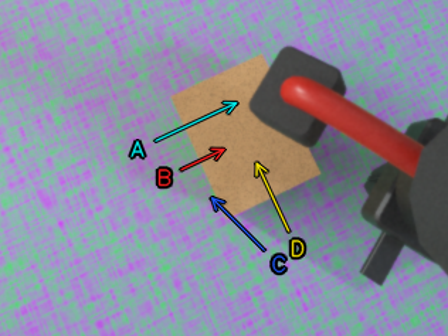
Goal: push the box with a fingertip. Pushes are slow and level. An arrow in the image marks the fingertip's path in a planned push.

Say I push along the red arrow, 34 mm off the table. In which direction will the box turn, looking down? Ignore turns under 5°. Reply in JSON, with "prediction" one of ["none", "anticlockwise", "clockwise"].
{"prediction": "none"}
